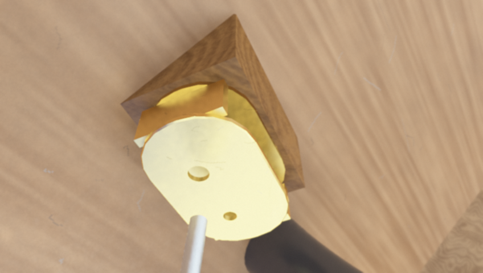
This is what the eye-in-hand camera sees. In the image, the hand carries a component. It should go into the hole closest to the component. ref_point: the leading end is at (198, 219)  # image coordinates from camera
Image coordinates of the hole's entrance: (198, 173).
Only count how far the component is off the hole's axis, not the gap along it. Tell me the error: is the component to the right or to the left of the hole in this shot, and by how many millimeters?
To the right, 1 millimeter

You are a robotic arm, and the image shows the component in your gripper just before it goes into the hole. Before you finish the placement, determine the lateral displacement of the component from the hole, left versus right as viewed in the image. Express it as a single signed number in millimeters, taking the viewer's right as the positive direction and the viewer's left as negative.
+1 mm

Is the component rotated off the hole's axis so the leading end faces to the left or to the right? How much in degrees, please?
3.4° right

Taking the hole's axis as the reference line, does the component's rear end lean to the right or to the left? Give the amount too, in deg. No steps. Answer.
3.4° left

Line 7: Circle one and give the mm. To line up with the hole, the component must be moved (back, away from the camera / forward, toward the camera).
Forward, toward the camera, 3 mm

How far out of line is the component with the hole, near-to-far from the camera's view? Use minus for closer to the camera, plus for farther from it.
+3 mm

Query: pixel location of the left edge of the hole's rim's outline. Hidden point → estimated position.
(187, 172)

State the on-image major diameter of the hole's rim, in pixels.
22

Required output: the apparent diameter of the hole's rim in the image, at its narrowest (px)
16

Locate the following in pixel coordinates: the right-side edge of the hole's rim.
(209, 174)

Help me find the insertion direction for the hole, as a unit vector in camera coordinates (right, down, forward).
[0.00, -0.64, 0.77]

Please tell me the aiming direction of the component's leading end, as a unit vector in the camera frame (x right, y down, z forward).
[0.06, -0.68, 0.73]

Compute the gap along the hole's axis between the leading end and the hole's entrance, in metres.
0.014

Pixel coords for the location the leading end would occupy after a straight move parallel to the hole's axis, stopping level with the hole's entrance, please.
(202, 180)

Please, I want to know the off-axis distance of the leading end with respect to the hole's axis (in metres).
0.003
